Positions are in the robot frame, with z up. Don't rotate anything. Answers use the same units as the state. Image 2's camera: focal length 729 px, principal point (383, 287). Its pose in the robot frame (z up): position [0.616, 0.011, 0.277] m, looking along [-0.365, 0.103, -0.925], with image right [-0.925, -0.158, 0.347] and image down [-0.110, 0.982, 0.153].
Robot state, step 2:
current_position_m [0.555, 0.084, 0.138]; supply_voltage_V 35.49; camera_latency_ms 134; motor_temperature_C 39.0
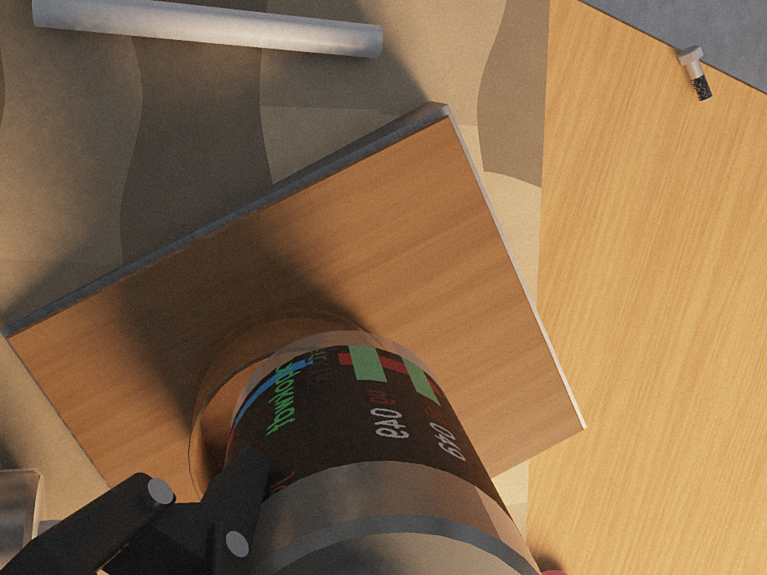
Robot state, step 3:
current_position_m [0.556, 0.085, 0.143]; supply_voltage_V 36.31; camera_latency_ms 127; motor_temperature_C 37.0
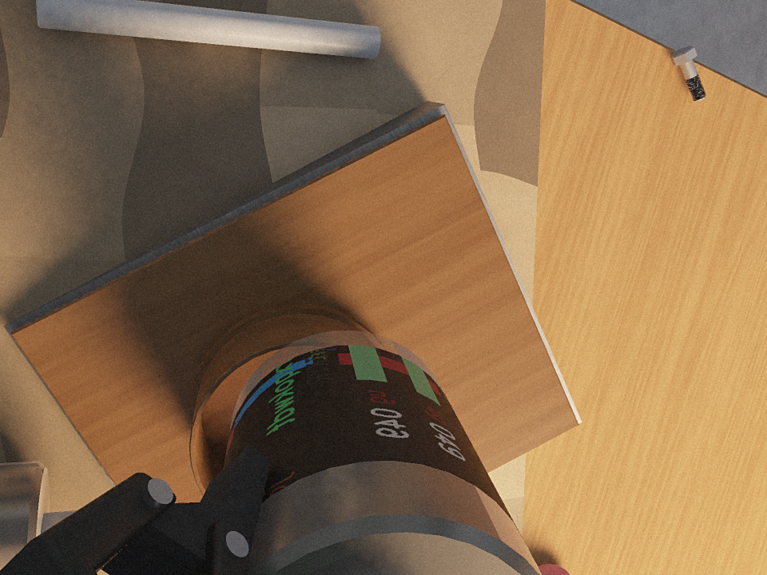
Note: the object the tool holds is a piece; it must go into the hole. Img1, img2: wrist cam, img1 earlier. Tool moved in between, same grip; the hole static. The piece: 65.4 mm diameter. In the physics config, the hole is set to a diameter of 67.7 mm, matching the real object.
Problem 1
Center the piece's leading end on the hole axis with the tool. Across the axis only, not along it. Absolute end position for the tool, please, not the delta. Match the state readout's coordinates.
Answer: [0.564, 0.097, 0.140]

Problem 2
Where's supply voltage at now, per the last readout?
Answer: 36.31 V

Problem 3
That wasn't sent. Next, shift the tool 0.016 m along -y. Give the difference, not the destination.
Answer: [0.000, -0.016, 0.000]
